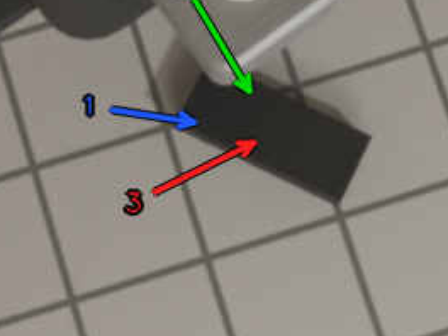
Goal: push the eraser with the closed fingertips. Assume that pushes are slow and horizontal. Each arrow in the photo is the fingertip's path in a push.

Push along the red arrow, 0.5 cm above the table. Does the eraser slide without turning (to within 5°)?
No.
